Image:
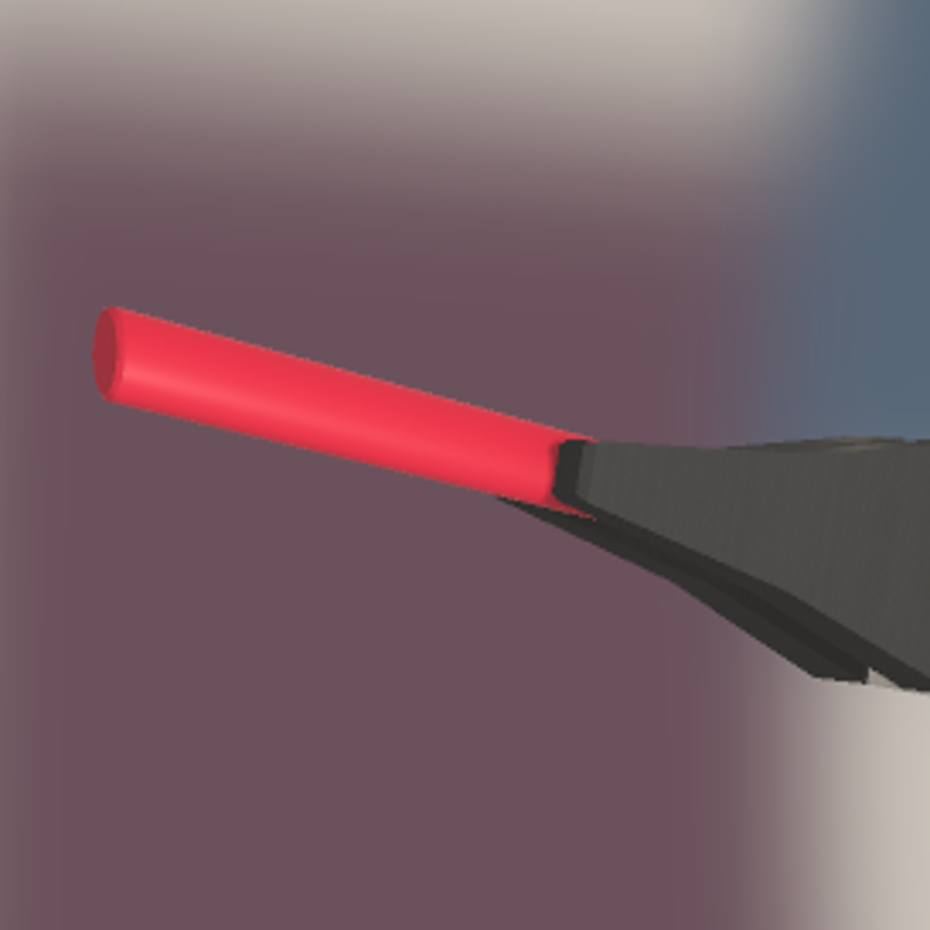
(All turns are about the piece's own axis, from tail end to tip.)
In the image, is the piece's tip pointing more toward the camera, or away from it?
toward
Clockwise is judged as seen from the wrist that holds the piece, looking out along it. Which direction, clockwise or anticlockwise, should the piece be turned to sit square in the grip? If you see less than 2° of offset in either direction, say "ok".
anticlockwise
